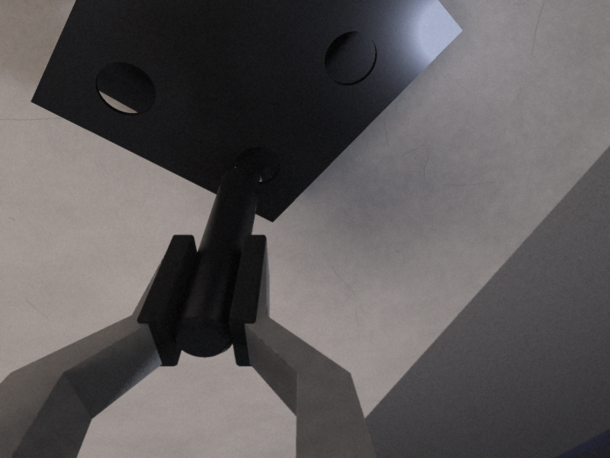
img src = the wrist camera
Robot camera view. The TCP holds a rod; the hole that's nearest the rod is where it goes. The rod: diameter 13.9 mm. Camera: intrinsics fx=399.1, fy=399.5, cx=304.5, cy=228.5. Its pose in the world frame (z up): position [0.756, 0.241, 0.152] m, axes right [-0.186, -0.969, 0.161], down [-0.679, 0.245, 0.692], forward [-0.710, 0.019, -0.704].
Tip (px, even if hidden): [241, 182]
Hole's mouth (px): [257, 166]
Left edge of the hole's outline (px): [234, 168]
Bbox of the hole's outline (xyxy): [234, 147, 280, 184]
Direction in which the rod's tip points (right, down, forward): [0.00, -0.60, 0.80]
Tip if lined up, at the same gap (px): [259, 176]
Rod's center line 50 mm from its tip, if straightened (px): [250, 292]
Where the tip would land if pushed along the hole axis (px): [240, 172]

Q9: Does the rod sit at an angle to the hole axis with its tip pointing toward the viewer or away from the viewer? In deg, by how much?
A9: Away, 8 degrees

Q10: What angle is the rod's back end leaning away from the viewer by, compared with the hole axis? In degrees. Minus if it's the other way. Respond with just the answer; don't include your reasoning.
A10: -8

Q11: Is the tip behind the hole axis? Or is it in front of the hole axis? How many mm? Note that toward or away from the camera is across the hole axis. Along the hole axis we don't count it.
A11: Behind, 1.9 mm

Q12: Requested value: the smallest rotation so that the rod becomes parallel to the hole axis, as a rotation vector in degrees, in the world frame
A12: [8, -9, 0]

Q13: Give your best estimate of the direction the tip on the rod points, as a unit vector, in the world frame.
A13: [-0.16, -0.13, -0.98]

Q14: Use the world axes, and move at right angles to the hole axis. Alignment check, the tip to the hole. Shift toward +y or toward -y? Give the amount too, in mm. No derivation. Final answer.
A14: -y, 6.8 mm

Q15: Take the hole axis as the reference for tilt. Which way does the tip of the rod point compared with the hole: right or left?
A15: Right

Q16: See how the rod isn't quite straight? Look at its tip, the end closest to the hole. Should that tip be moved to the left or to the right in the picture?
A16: Left
